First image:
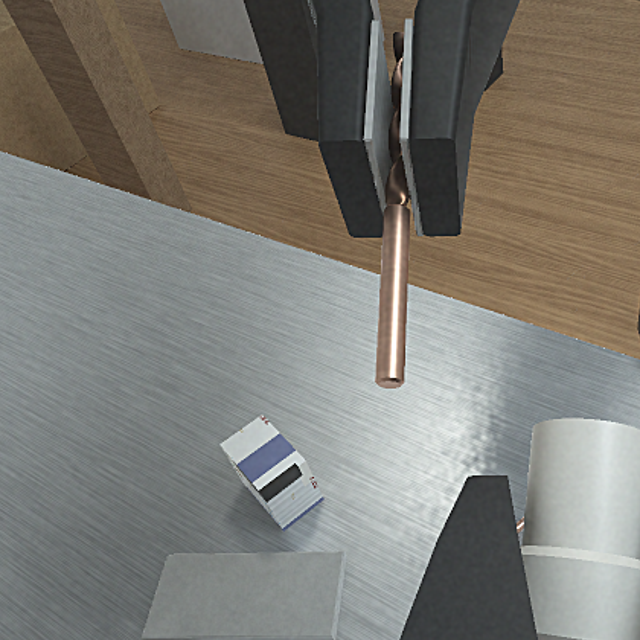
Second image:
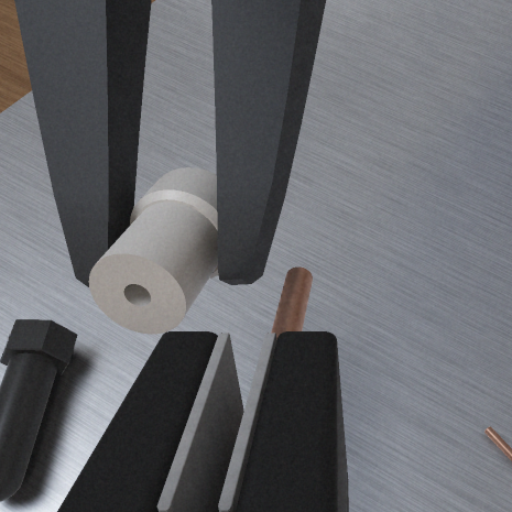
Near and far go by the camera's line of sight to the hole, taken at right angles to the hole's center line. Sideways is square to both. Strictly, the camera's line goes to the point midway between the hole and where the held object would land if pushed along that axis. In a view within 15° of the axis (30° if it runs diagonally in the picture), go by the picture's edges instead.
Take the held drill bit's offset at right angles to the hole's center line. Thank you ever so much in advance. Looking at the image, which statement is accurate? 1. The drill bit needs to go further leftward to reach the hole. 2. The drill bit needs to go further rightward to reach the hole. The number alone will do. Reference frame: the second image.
1

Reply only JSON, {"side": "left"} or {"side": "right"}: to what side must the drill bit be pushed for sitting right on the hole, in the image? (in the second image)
{"side": "left"}

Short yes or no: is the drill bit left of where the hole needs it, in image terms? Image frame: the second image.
No

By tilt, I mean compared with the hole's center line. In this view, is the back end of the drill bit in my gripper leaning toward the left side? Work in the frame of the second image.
No

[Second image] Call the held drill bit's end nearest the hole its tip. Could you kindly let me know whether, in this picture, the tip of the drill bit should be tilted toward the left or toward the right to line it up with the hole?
The tip should be tilted toward the right.

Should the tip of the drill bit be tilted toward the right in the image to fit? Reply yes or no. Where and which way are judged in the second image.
yes

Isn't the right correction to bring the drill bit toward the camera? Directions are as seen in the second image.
No

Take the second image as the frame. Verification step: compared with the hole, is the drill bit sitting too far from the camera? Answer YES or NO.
NO
